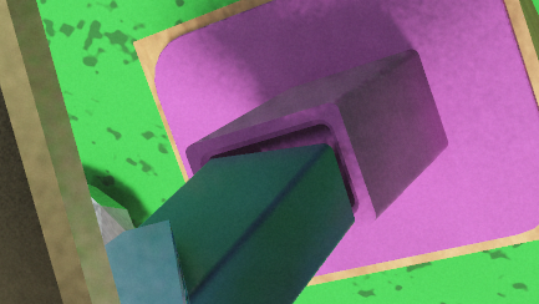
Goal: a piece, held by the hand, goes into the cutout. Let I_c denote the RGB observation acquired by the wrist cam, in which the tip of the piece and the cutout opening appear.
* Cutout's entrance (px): (276, 183)
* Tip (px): (279, 191)
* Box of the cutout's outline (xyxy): [203, 123, 355, 238]
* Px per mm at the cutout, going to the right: 5.7
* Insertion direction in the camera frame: [0.49, -0.30, 0.82]
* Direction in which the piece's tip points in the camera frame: [0.50, -0.46, 0.74]
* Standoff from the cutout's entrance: 3.7 mm
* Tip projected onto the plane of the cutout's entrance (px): (287, 184)
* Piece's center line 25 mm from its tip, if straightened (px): (211, 243)
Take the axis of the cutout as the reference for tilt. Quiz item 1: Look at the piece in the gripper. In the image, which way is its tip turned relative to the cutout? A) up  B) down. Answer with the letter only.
A
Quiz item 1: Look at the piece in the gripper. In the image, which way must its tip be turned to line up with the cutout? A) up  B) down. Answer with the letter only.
B
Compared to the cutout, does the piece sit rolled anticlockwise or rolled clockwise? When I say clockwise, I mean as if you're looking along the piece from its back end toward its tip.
Clockwise
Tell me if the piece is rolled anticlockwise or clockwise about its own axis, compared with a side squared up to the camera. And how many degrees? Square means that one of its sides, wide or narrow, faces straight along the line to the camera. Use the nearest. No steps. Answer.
Clockwise, 35°
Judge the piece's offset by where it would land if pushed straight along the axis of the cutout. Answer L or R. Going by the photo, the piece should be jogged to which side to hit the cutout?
L
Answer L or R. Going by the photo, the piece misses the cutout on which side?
R
